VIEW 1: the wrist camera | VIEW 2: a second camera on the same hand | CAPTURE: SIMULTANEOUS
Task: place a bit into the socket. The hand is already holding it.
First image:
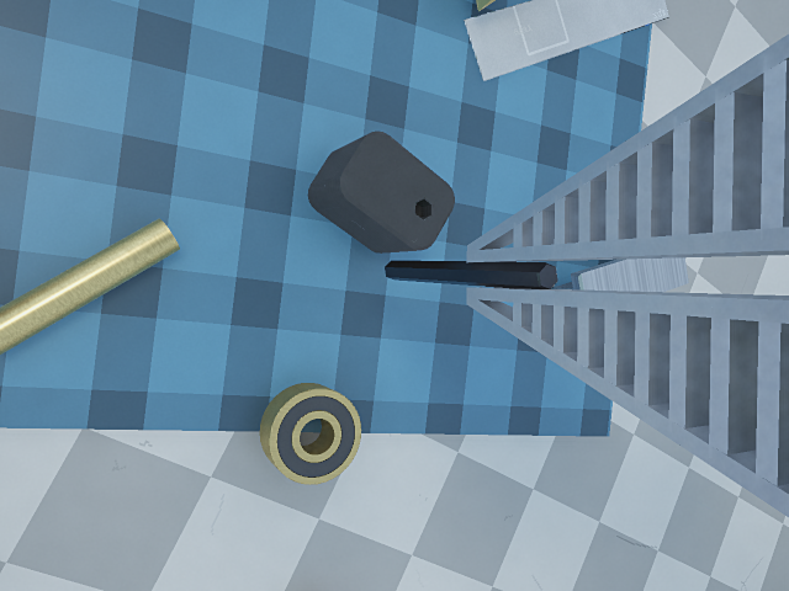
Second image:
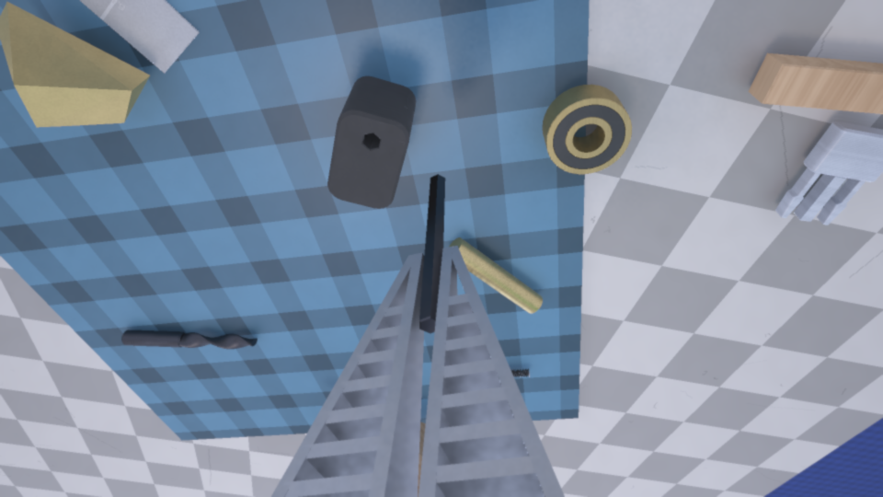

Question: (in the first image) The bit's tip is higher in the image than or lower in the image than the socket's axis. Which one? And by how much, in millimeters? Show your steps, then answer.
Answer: Tip at [392, 270], socket at [424, 209]
Gap along the axis ≈ 10.5 mm
Pushed straight in, it lands at [379, 270]
Its miss has a component of 55.9 px down in the image
Scale that way ≈ 2.83 px/mm
Offset = 55.9 / 2.83 = 19.8 mm
Answer: Lower, 19.8 mm
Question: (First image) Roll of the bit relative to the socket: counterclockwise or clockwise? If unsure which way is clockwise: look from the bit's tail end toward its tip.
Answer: Counterclockwise
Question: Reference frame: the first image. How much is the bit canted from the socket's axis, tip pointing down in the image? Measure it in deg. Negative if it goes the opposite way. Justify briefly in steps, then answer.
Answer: Tip at [392, 270]
50 mm back along its center line: [480, 273]
If it were straight, that would be at [475, 269]
The difference has a component of 5.7 px down in the image
At about 3.78 px/mm, that's 5.7 / 3.78 = 1.5 mm
Its tail end leans asin(1.5 / 50) = 2° that way, so its tip points up in the image
Answer: -2
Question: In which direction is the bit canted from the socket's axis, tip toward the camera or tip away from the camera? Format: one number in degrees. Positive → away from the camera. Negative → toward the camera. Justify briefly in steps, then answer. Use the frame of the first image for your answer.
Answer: Tip at [392, 270]
50 mm back along its center line: [480, 273]
If it were straight, that would be at [475, 269]
The difference has a component of 5.1 px away from the camera
At about 3.19 px/mm, that's 5.1 / 3.19 = 1.6 mm
Its tail end leans asin(1.6 / 50) = 2° that way, so its tip points toward the camera
Answer: -2
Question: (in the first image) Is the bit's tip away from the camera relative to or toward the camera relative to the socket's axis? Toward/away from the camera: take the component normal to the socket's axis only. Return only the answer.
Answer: Toward
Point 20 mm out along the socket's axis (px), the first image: [453, 203]
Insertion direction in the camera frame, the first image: [-0.44, -0.03, 0.90]
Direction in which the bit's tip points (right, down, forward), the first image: [-0.47, -0.06, 0.88]
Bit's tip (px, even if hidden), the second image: [437, 181]
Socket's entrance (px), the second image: [371, 141]
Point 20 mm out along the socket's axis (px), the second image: [363, 168]
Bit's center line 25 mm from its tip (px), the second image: [435, 217]
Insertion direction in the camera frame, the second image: [0.03, -0.64, 0.76]
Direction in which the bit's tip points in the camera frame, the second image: [0.02, -0.61, 0.79]
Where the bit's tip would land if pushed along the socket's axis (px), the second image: [438, 167]
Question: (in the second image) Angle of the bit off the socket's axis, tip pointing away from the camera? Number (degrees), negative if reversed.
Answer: 2
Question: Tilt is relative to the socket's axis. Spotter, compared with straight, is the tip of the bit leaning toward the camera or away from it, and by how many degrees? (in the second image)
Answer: Away from the camera, 2°
